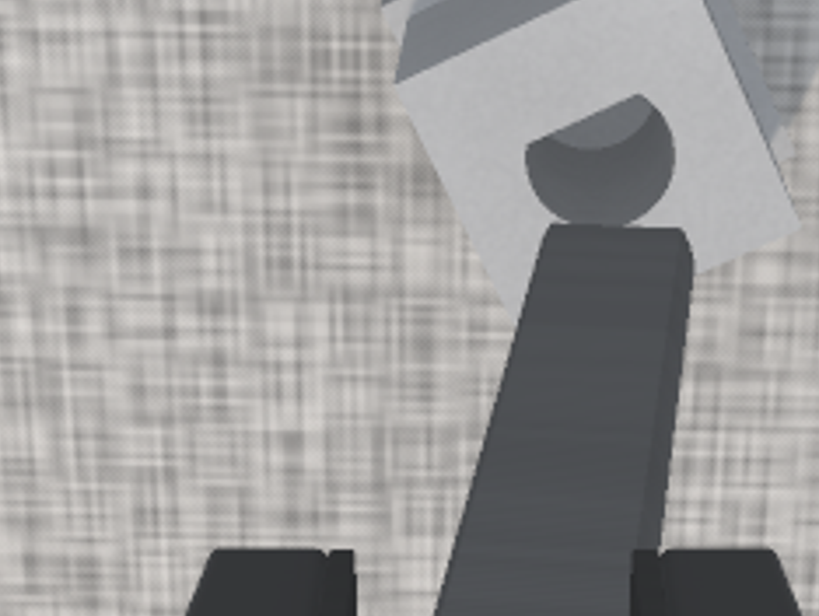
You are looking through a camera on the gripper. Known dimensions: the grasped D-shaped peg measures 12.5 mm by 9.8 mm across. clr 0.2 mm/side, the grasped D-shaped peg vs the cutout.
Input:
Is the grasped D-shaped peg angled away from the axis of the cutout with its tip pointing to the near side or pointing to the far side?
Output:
near side
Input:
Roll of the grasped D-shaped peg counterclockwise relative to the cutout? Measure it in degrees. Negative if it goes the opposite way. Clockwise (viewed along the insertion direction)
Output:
-25
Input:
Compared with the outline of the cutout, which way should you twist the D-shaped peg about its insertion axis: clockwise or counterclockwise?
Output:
Twist it counterclockwise.
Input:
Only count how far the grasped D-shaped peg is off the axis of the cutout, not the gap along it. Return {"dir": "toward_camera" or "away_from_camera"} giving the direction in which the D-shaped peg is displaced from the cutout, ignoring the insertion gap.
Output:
{"dir": "away_from_camera"}
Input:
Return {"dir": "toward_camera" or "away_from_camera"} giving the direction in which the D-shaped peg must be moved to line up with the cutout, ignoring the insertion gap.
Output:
{"dir": "toward_camera"}
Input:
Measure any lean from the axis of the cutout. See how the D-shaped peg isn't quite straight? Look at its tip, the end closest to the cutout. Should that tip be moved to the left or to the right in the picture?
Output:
Left
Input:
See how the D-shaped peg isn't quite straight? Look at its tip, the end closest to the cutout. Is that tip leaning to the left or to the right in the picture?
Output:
Right
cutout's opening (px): (600, 157)
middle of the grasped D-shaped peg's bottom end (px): (615, 267)
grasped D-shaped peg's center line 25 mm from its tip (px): (586, 406)
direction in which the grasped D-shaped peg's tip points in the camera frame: [0.13, -0.46, 0.88]
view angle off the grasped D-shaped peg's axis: 23°
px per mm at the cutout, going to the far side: 11.2
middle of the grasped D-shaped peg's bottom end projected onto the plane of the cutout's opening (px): (606, 198)
